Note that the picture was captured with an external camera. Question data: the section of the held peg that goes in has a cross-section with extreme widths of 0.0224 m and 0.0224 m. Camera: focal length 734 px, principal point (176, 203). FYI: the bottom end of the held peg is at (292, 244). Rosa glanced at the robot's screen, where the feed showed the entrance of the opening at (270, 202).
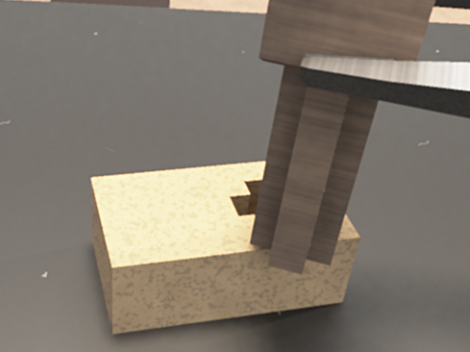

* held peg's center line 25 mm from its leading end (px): (310, 170)
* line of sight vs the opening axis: 53°
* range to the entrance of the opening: 21.9 cm
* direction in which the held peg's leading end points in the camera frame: [-0.09, 0.79, 0.61]
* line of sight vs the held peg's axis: 51°
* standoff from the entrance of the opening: 0.06 cm
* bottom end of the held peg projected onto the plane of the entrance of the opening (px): (292, 246)
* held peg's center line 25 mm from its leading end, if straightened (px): (307, 170)
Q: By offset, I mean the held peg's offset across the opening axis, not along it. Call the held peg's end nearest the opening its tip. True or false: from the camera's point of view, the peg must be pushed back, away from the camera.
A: True
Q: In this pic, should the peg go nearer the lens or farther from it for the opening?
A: Farther
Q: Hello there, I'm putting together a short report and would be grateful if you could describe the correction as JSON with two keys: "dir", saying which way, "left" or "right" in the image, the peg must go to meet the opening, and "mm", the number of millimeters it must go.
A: {"dir": "left", "mm": 8.3}
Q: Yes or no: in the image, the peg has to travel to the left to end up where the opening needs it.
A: Yes
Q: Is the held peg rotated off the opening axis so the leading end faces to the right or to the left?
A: left
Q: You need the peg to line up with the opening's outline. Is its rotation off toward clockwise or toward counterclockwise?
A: It's off toward clockwise.
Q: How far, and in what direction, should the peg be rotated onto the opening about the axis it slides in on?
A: 31 degrees counterclockwise
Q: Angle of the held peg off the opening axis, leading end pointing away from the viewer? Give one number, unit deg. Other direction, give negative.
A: -1
